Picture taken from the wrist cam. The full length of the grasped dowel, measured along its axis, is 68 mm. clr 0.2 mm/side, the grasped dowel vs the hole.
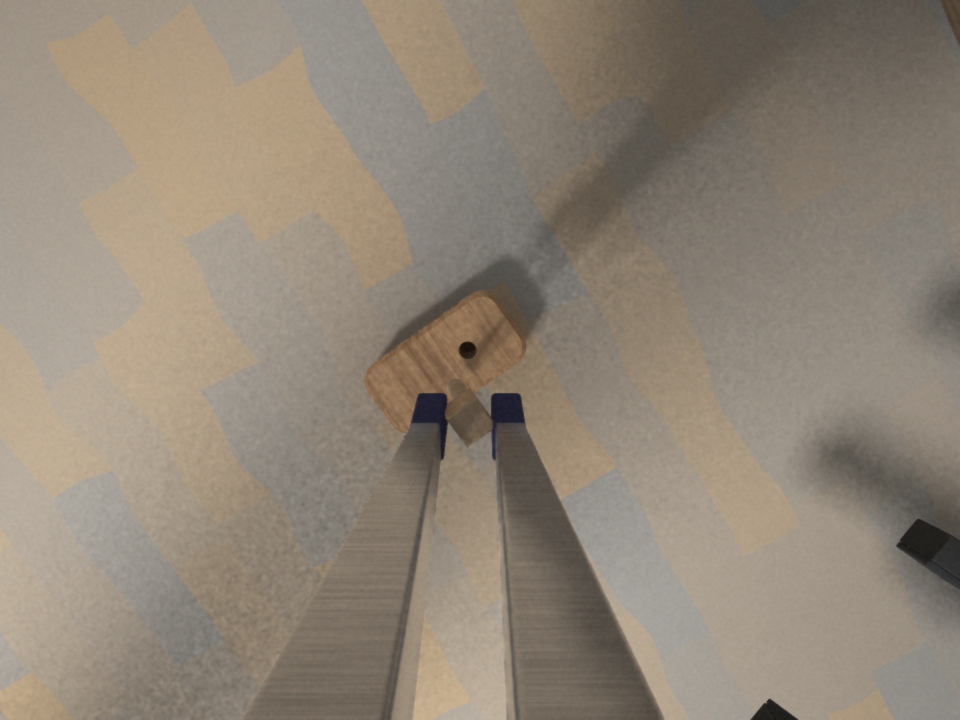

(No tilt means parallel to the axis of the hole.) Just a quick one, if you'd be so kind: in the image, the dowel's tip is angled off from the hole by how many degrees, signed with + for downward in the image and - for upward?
+3°

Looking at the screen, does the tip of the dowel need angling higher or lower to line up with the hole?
Higher

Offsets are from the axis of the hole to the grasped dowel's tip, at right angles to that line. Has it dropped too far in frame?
Yes

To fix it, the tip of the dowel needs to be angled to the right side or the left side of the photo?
It needs to be angled to the right side.

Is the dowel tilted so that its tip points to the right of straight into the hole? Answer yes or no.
no

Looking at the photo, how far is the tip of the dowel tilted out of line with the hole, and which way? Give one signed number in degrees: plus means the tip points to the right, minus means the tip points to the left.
-6°

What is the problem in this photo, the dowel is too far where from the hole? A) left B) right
A

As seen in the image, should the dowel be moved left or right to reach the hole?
Right
